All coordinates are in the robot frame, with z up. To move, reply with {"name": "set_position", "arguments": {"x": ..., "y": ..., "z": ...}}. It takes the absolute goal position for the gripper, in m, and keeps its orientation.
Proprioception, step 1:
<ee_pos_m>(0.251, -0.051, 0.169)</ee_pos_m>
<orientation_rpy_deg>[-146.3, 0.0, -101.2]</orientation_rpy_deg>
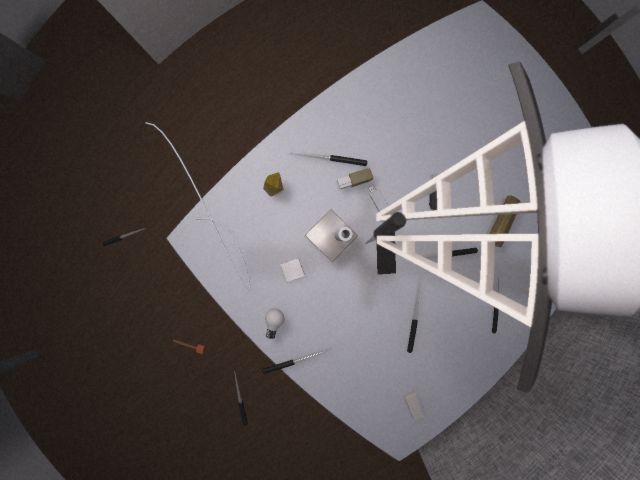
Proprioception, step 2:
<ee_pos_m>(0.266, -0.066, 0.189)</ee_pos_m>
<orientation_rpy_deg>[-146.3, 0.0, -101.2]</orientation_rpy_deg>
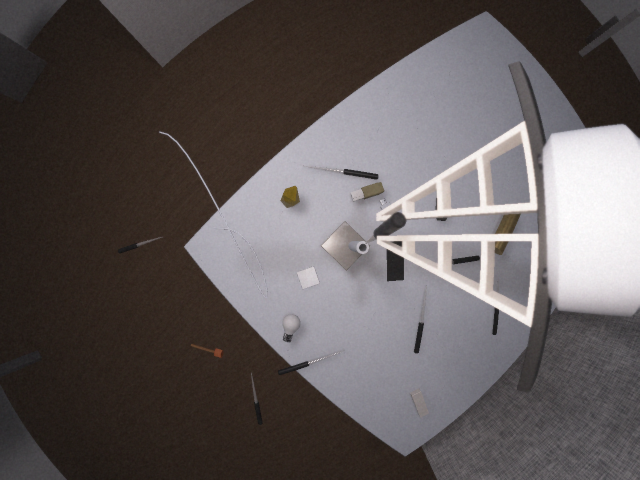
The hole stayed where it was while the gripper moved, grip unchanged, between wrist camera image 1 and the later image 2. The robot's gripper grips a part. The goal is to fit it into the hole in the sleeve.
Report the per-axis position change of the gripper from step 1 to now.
(0.015, -0.015, 0.020)

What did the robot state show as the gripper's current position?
(0.266, -0.066, 0.189)

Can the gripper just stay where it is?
{"name": "set_position", "arguments": {"x": 0.266, "y": -0.066, "z": 0.189}}
